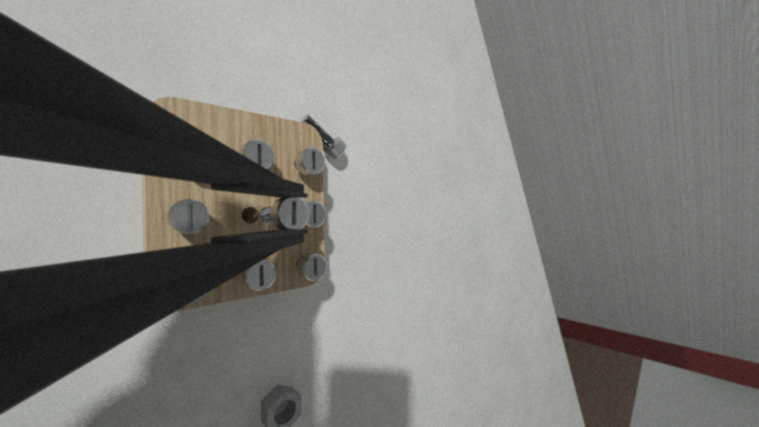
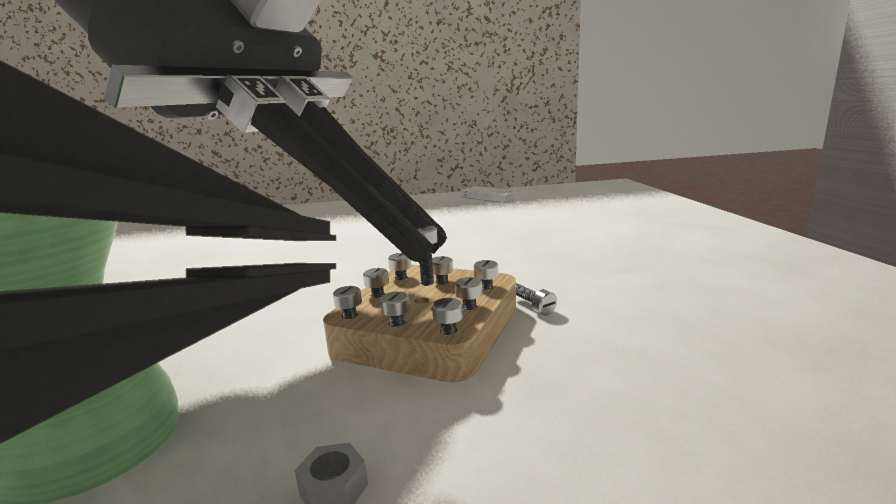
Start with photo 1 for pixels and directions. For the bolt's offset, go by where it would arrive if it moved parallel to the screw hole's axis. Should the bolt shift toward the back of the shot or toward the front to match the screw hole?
Toward the front
